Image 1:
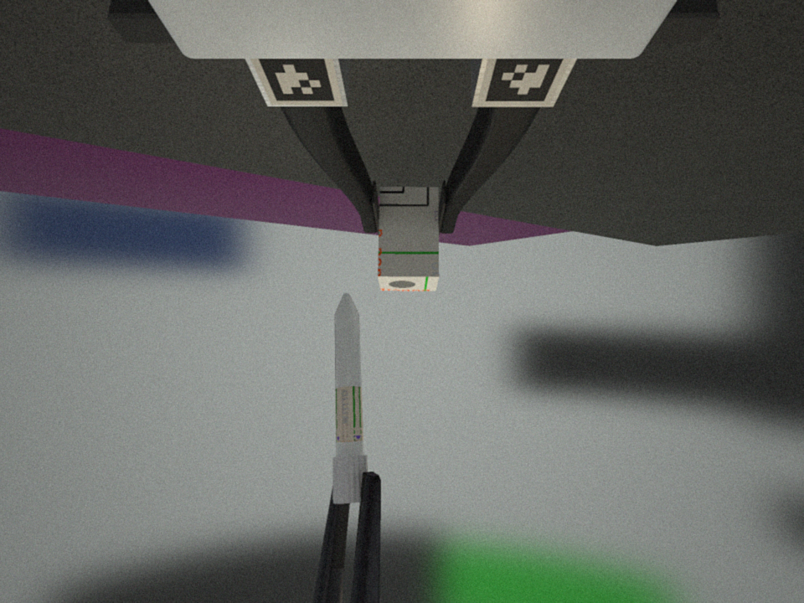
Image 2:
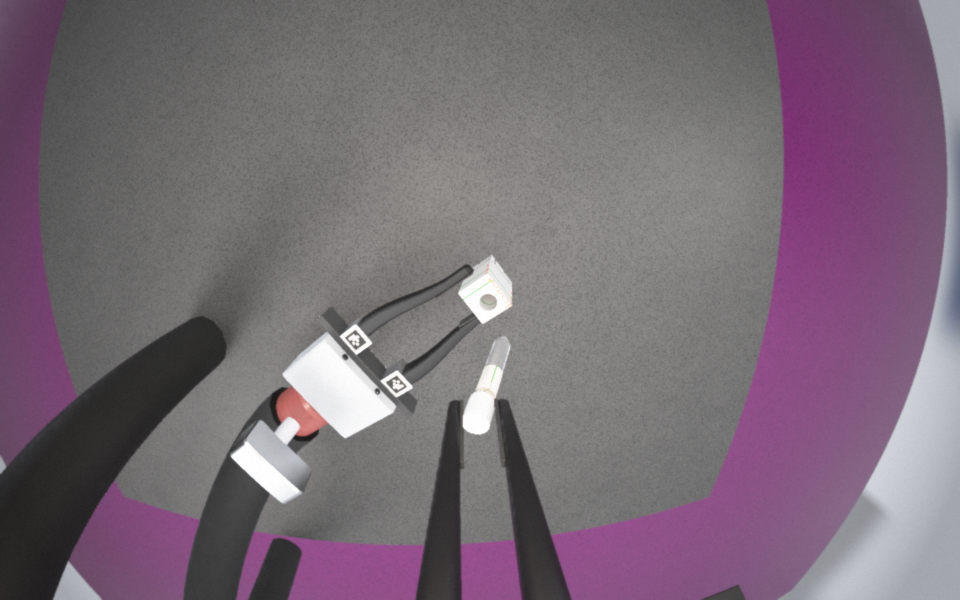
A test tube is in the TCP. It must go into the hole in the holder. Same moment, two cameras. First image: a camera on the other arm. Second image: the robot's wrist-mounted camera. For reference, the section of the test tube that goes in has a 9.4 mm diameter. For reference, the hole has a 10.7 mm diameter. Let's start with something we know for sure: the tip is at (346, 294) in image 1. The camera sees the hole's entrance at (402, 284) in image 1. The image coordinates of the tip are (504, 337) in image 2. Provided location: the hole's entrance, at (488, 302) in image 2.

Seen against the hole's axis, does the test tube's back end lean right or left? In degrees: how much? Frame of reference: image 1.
Right, 4°
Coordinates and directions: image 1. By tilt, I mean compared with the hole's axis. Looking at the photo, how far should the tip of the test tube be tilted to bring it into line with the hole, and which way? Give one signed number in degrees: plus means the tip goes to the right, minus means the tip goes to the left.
4°
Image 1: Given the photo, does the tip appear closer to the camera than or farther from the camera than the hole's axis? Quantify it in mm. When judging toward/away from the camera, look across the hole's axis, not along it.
Closer, 2 mm
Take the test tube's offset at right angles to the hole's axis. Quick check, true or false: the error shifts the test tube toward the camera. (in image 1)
True
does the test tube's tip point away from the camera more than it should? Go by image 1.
yes
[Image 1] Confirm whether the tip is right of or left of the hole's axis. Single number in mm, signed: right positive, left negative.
-22
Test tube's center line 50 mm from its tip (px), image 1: (349, 428)
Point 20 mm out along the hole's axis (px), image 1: (401, 334)
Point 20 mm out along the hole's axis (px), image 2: (485, 317)
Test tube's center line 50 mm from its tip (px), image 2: (486, 389)
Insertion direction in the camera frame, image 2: [0.08, -0.41, 0.91]
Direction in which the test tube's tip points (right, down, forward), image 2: [0.21, -0.40, 0.89]
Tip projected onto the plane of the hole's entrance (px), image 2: (504, 333)
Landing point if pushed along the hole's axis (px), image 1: (346, 281)
